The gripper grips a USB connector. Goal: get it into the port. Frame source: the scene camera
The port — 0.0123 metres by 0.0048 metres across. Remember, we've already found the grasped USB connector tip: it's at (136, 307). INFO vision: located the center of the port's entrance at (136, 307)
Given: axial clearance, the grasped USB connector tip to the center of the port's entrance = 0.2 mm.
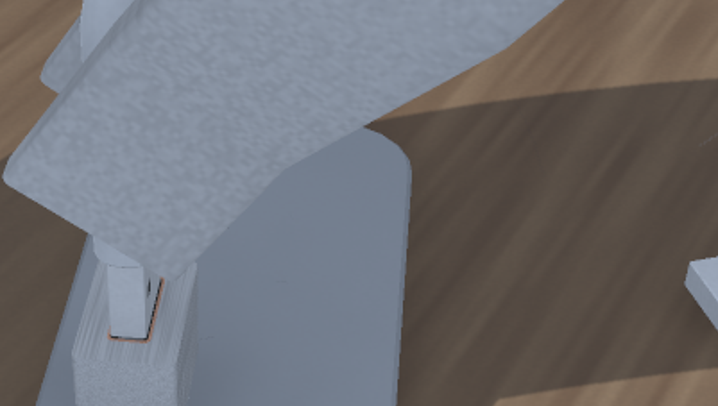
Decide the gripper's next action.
It's lined up and straight, so guide it straight in.
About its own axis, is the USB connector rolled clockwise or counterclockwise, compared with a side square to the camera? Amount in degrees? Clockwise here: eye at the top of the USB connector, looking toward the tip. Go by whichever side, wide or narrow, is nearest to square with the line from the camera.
11° clockwise
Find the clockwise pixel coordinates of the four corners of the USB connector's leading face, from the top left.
(126, 275), (161, 278), (146, 340), (110, 337)
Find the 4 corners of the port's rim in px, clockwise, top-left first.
(126, 275), (162, 278), (147, 341), (109, 338)
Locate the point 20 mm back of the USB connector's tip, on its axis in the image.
(130, 179)
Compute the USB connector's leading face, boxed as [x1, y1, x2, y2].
[110, 275, 161, 340]
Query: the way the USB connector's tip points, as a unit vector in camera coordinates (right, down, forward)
[-0.04, 0.76, 0.65]
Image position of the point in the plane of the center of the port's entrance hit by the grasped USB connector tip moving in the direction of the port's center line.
(136, 308)
